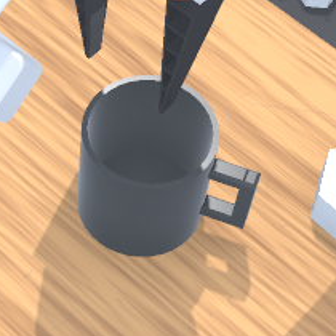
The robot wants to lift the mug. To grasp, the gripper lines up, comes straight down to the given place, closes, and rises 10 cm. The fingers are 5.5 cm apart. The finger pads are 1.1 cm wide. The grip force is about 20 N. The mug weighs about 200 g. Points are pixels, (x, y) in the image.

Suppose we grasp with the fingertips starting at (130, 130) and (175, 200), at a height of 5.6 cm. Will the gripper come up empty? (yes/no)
yes
